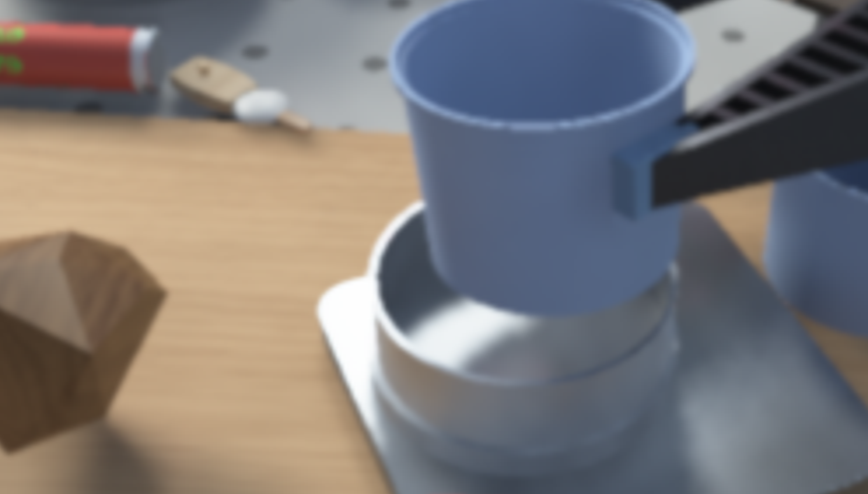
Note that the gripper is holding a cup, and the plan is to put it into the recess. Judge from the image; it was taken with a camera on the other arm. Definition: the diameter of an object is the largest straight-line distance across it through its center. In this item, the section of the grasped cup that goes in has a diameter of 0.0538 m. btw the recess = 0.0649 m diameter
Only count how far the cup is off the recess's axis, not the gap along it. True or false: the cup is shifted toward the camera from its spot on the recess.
False
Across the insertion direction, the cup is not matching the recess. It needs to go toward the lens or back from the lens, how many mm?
Toward the lens, 2.8 mm.
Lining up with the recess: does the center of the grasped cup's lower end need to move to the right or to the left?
left
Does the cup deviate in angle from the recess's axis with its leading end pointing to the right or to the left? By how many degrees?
right, 5°
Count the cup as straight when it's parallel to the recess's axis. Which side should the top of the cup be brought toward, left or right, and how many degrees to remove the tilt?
Right, 5°
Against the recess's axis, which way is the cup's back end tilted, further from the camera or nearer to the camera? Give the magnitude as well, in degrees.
further, 5°
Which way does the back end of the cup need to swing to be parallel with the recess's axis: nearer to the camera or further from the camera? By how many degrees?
nearer, 5°
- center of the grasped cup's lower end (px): (555, 238)
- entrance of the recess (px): (525, 271)
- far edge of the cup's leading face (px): (557, 171)
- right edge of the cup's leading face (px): (678, 234)
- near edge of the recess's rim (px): (521, 380)
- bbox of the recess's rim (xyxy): [375, 179, 671, 380]
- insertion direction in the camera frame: [-0.08, 0.74, 0.67]
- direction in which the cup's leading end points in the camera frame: [0.00, 0.80, 0.60]
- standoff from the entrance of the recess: 7.3 mm
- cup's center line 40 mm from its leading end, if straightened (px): (561, 86)
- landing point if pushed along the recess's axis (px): (554, 263)
